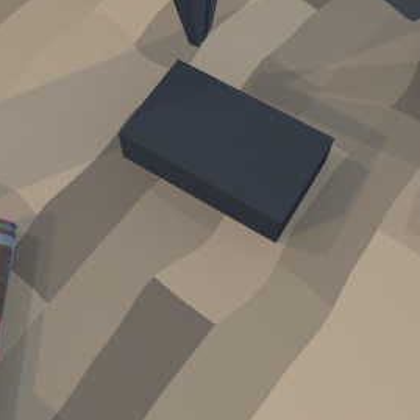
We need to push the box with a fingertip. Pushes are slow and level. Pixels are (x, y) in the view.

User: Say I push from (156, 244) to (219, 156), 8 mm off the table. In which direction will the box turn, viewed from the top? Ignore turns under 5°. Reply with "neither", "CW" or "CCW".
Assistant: neither
